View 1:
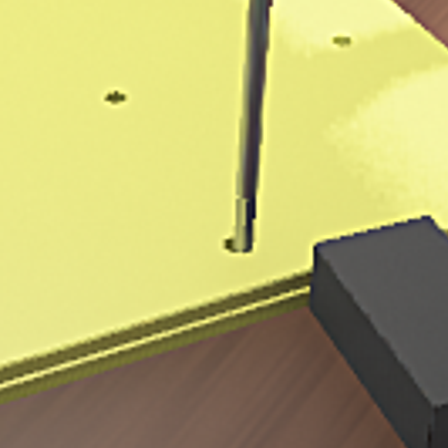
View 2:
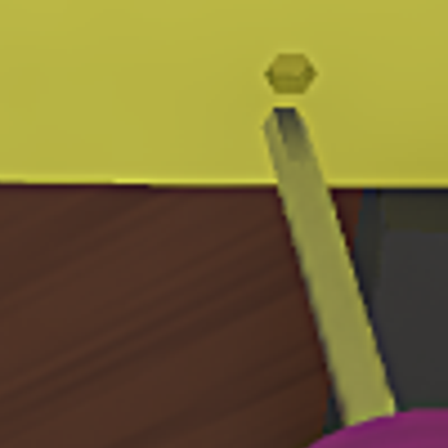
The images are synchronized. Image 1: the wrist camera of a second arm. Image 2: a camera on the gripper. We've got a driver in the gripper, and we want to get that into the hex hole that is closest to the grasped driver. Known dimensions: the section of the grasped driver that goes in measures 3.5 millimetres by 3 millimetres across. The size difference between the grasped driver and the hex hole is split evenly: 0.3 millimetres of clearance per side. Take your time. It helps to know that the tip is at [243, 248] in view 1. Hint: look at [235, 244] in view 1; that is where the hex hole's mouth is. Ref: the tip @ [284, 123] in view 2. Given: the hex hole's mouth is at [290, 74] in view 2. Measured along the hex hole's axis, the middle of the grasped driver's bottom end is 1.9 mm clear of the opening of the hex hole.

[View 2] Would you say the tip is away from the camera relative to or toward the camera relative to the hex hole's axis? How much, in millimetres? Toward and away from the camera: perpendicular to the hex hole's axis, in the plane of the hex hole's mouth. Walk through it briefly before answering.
View 2: tip at [284, 123], hex hole at [290, 74]
View 1: tip at [243, 248], hex hole at [235, 244]
Let g be the gap along the axis, d the offset away from view 2's camera, and s the offset to the right in view 2
s ≈ -1.0 mm
In view 2 it looks 3.8 mm out along the axis: 0.48 g + 0.88 d = 3.8
In view 1 it looks -0.5 mm out along the axis: 0.78 g - 0.49 d + 0.39 s = -0.5
Solving: g = 1.9 mm, d = 3.3 mm
Answer: away, 3.3 mm

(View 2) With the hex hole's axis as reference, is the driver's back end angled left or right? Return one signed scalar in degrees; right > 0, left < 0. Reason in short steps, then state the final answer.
Tip at [284, 123]
30 mm back along its center line: [339, 313]
If it were straight, that would be at [309, 346]
The difference has a component of 33.5 px right
At about 15.04 px/mm, that's 33.5 / 15.04 = 2.2 mm
Its back end leans asin(2.2 / 30) = 4° that way, so its tip points left
Answer: 4

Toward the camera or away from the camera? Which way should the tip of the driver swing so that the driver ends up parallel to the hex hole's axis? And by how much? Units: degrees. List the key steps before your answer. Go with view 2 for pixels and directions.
If it were straight, the driver would be seen about 30° from end-on
It's seen about 26° from end-on
Its back end leans 30 - 26 = 4° toward the camera, so its tip points away from the camera
Answer: toward, 4 degrees

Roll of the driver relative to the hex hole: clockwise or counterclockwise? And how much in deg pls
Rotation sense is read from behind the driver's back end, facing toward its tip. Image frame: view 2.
counterclockwise, 2 degrees
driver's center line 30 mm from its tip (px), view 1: [255, 71]
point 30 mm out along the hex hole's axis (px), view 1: [243, 80]
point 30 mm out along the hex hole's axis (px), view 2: [317, 288]
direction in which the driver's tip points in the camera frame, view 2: [-0.04, -0.28, 0.96]
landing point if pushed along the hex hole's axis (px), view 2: [282, 112]
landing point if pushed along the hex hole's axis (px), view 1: [242, 257]
